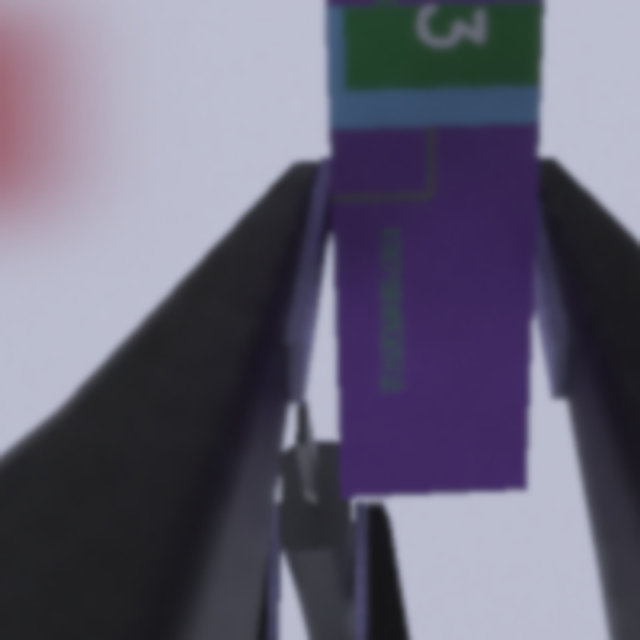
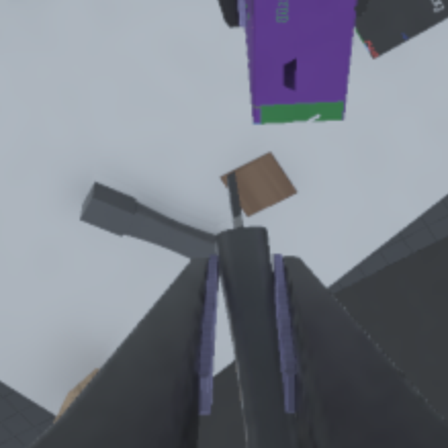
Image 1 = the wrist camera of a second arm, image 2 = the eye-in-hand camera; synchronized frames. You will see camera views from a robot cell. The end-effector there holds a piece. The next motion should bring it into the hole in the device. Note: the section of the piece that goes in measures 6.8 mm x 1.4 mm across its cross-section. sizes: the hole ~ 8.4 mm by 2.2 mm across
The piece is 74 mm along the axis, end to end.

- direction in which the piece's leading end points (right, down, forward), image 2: [-0.15, -0.82, 0.56]
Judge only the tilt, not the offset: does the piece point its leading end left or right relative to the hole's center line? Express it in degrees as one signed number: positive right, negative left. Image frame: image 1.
-5
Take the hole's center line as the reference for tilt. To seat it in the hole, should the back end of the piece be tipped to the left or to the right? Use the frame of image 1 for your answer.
left
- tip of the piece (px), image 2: (231, 181)
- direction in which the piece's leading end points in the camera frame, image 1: [-0.08, -0.84, -0.54]
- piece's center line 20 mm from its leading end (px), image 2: (248, 292)
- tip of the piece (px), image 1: (301, 423)
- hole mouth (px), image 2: (289, 75)
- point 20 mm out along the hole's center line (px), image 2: (300, 165)
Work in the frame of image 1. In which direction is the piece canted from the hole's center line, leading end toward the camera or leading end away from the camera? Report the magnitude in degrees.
8° toward
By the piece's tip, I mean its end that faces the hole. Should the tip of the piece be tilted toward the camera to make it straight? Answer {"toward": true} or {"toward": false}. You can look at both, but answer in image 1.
{"toward": false}
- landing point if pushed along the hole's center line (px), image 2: (226, 104)
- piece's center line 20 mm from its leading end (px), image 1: (321, 533)
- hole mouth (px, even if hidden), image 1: (400, 339)
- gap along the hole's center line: 17 mm
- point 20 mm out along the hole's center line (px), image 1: (402, 483)
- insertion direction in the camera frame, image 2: [-0.06, -0.74, 0.67]
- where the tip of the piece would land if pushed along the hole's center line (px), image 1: (295, 300)
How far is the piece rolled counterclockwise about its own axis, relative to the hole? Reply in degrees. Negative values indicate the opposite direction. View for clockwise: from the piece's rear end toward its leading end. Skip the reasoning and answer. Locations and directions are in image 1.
1
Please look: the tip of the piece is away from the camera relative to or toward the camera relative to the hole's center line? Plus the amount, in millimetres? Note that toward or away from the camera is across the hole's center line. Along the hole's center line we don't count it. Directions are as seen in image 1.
7 mm away
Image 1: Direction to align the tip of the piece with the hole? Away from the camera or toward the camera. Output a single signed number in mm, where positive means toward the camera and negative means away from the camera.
7
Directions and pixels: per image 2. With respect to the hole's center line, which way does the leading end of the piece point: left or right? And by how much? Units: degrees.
4° left
